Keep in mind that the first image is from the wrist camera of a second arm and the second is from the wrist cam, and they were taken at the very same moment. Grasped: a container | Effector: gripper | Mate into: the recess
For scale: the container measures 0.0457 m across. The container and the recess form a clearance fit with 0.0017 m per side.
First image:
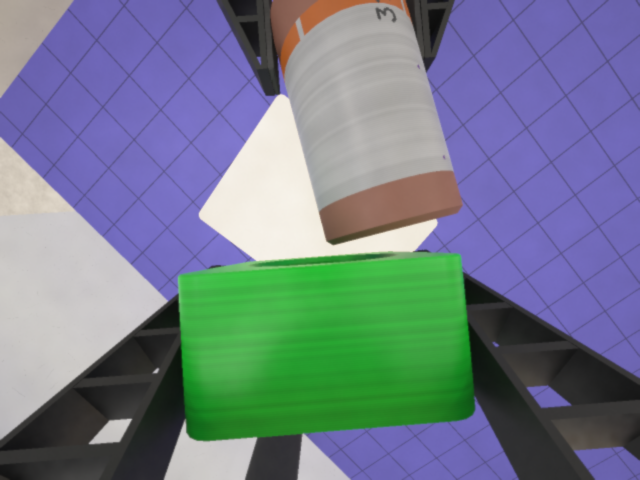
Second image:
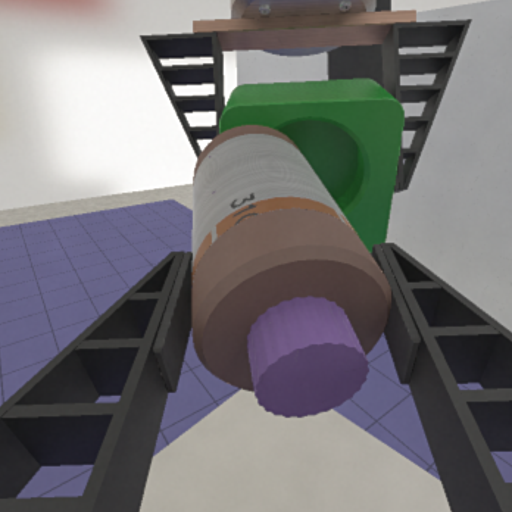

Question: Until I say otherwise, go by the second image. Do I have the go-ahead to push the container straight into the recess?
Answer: No. Swing the container's rear end 10° left, pivoting on its leading end. Shift the container 24.4 mm right and 4.6 mm away from the camera. Then slide it straight in.
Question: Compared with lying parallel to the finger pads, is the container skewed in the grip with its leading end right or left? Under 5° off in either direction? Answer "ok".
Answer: Left
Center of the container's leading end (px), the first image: (391, 230)
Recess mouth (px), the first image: (322, 259)
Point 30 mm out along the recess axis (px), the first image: (316, 178)
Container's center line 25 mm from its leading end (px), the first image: (372, 162)
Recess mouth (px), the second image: (308, 178)
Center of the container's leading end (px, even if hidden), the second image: (250, 179)
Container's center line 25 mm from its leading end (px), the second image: (259, 209)
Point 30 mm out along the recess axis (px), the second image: (315, 213)
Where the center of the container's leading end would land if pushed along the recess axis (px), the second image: (251, 171)
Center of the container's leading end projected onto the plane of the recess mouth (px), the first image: (393, 254)
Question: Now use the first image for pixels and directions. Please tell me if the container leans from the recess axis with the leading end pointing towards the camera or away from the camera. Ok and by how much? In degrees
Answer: 2° away
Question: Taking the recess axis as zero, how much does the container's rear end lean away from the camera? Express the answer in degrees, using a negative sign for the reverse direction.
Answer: -2
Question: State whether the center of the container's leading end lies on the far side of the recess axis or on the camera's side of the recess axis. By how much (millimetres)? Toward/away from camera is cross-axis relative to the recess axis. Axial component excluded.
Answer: 0.7 mm to the camera's side
